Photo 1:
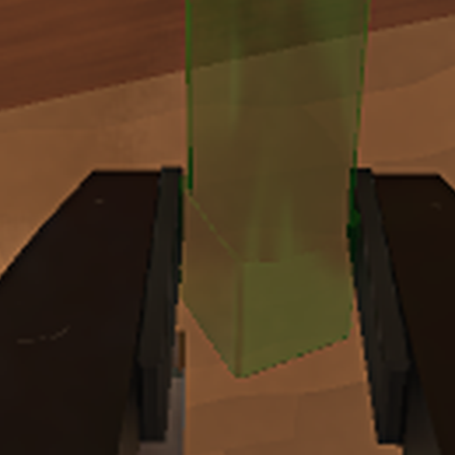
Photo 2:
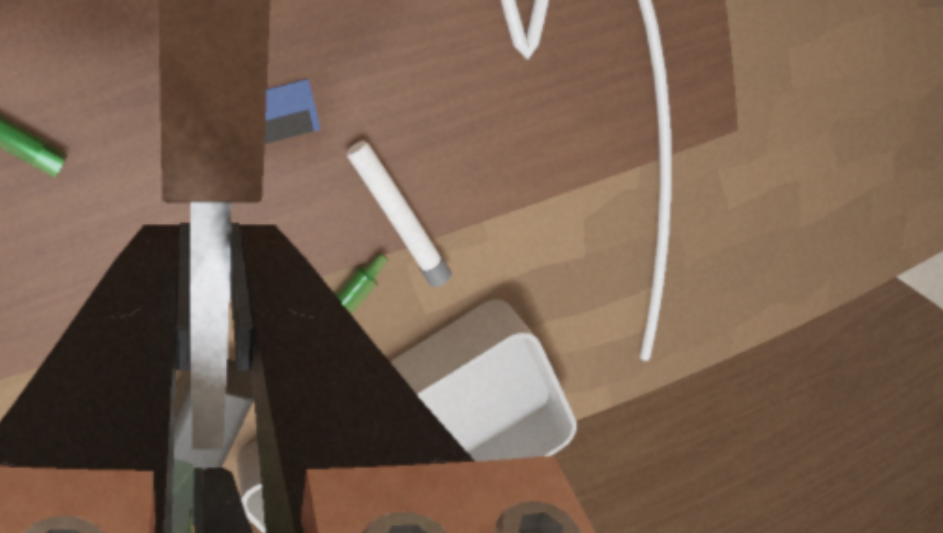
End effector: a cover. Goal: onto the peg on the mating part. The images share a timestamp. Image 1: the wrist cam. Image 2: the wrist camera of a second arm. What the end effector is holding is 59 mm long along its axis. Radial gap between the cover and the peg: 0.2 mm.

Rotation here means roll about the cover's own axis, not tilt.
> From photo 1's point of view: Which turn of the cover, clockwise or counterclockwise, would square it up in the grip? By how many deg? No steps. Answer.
27.6° clockwise
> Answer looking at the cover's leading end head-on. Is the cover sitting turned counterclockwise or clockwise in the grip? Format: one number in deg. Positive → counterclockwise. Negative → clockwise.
-27.6
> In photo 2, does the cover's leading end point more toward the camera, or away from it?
toward
